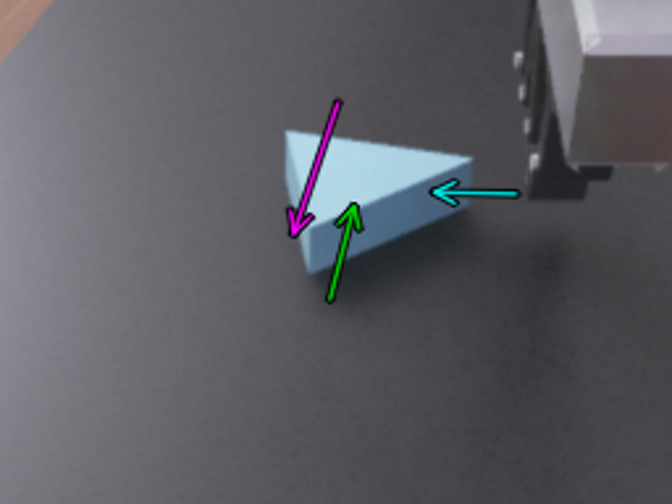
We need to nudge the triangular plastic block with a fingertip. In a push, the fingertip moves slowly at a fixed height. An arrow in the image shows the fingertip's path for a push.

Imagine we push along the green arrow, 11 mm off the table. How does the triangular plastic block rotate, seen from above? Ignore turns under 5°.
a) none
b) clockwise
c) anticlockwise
b
